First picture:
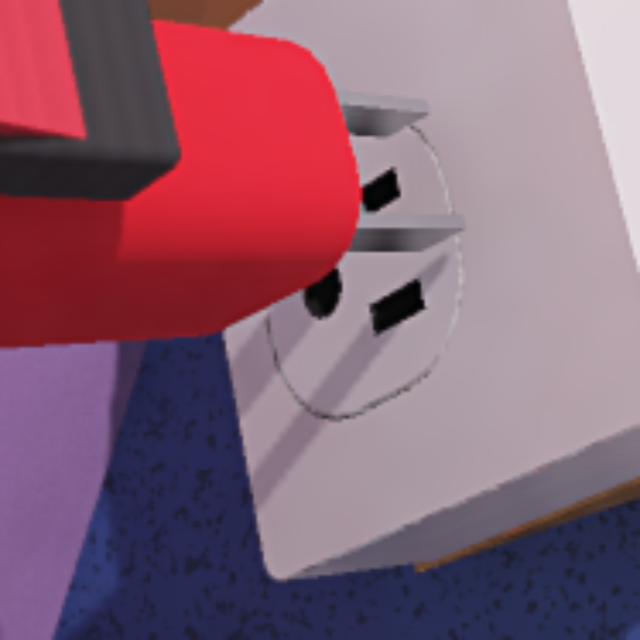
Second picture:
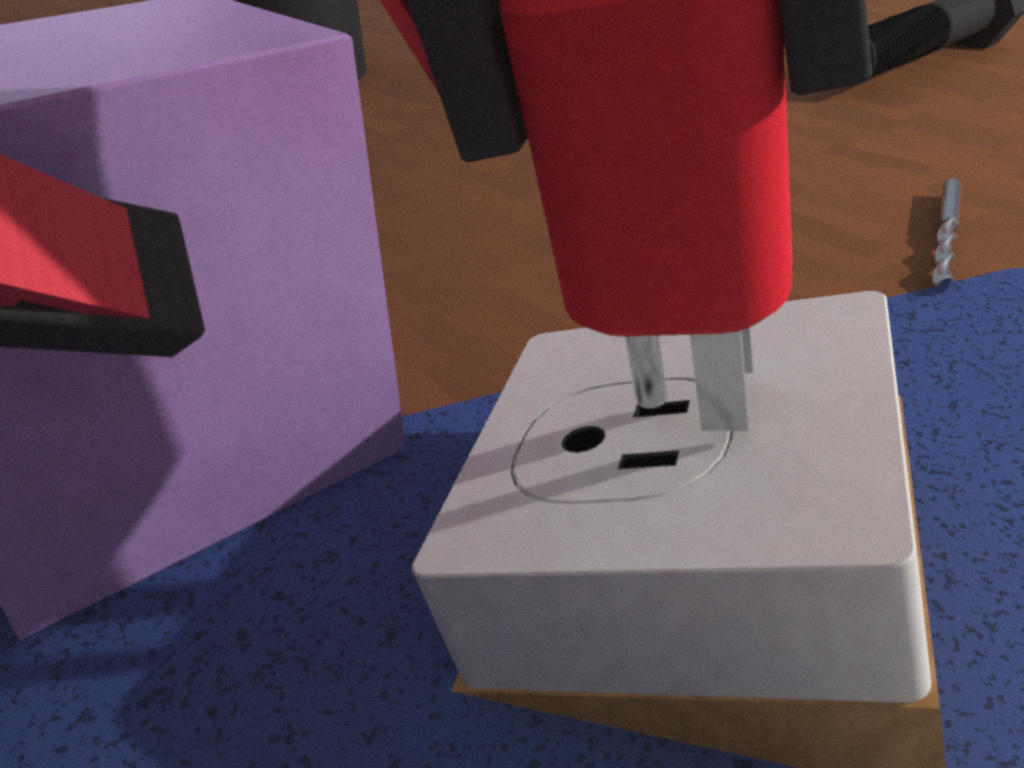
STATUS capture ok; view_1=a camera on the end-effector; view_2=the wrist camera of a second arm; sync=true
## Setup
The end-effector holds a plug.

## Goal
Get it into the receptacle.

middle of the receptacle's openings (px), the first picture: (354, 268)
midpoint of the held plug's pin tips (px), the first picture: (391, 195)
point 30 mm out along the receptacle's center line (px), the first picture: (94, 254)
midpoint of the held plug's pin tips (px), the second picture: (692, 399)
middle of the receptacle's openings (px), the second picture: (621, 436)
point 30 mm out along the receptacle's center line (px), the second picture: (568, 252)
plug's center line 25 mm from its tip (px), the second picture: (673, 251)
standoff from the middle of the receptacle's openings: 3 mm
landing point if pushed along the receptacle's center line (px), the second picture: (695, 414)
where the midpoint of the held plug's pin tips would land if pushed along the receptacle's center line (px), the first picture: (410, 197)
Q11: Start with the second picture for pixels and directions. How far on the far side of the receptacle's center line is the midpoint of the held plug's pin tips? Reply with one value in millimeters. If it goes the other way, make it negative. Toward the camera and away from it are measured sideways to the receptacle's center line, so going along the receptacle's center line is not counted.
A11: 1
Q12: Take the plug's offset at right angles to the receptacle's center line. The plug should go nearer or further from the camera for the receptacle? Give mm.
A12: Nearer, 1 mm.
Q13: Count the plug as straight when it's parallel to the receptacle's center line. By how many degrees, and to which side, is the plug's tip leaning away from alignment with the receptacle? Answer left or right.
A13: 4 degrees, left
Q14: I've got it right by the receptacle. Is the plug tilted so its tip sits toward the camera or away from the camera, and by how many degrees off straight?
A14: Tip away from the camera, 8°
